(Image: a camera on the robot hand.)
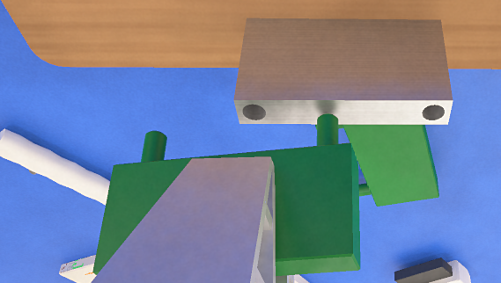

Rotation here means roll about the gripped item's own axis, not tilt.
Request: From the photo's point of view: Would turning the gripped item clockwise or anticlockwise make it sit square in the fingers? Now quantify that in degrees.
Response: 5 degrees clockwise
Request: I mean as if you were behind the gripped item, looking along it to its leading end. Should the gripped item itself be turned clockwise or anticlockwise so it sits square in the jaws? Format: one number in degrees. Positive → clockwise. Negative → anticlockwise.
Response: 5
